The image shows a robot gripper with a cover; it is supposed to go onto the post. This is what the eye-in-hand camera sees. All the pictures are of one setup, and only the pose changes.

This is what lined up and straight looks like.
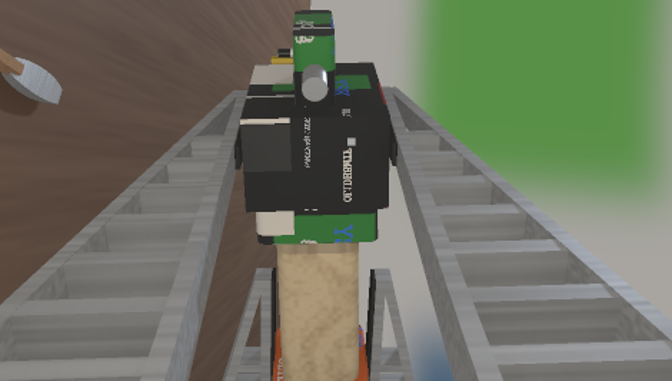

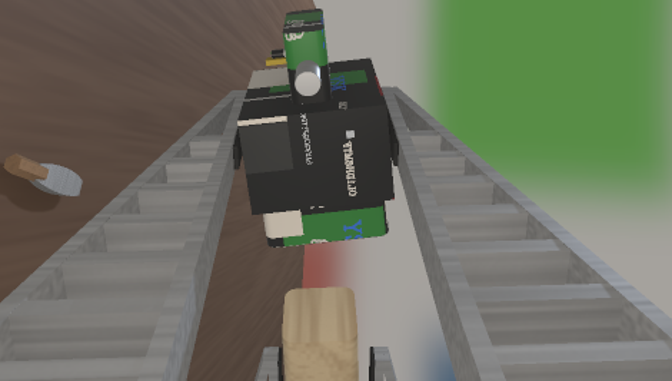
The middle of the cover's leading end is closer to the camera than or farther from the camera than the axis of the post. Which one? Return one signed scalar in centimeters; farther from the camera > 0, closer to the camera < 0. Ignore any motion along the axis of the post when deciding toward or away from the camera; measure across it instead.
-0.5
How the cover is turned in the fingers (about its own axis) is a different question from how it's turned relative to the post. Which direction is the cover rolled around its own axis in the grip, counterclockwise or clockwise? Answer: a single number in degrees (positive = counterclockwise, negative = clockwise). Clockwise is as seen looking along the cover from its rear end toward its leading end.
0
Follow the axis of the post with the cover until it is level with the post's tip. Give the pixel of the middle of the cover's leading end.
[331, 326]
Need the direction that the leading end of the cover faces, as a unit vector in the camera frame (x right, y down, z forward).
[0.11, 0.96, 0.25]
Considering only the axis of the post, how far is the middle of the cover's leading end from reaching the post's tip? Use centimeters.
3.8 cm
